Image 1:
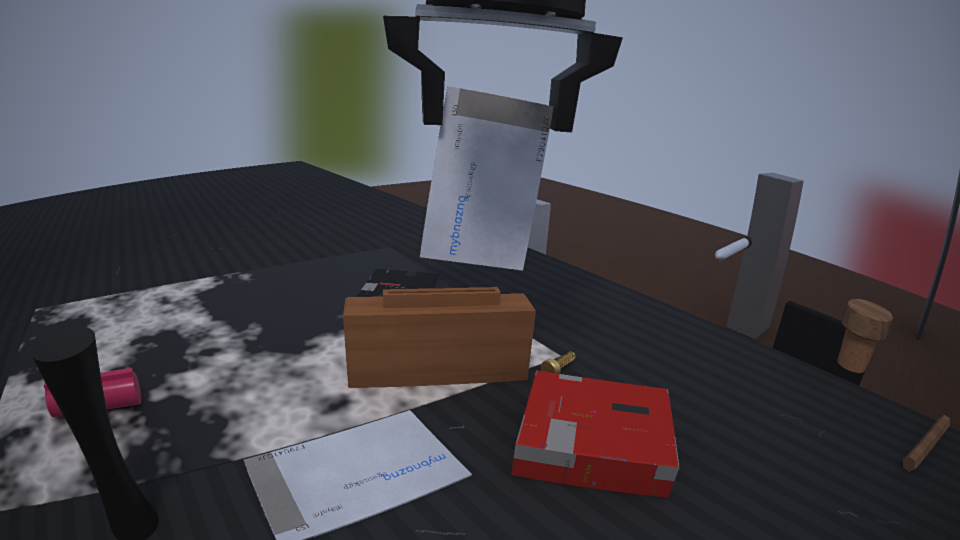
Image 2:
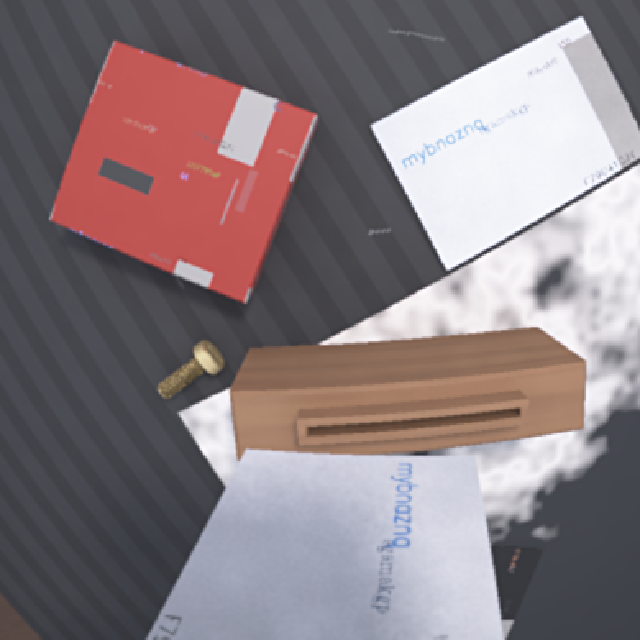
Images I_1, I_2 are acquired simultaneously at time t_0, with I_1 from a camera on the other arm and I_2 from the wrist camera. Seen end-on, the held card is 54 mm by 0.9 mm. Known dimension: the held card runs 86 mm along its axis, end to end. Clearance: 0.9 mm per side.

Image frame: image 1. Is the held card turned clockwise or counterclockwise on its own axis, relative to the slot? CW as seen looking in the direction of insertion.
Clockwise

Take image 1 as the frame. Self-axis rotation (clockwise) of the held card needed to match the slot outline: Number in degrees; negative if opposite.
-2

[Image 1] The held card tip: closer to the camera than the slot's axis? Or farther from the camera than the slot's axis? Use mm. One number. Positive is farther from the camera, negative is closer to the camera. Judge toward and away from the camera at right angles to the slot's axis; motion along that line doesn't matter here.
3.3

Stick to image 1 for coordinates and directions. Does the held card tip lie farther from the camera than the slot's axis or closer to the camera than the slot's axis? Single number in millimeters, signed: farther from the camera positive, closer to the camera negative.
3.3

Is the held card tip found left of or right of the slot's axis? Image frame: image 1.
Right

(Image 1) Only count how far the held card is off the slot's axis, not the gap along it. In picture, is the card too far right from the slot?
Yes

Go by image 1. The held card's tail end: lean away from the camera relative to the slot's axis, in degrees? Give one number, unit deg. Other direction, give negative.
6

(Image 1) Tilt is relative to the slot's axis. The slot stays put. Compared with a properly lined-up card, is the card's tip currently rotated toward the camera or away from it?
The tip is rotated 6° toward the camera.
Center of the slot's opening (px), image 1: (441, 291)
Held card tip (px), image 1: (472, 264)
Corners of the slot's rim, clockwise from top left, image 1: (387, 291), (494, 288), (495, 290), (387, 293)
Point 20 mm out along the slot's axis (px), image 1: (443, 254)
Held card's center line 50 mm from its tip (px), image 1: (489, 166)
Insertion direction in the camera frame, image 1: [-0.05, 0.94, 0.35]
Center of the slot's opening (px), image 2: (415, 424)
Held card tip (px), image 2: (359, 456)
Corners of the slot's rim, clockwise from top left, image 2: (306, 427), (520, 408), (520, 417), (307, 436)
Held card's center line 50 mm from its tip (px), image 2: (331, 607)
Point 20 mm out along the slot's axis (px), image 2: (427, 458)
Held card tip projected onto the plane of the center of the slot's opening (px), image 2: (356, 432)
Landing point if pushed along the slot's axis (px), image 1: (470, 289)
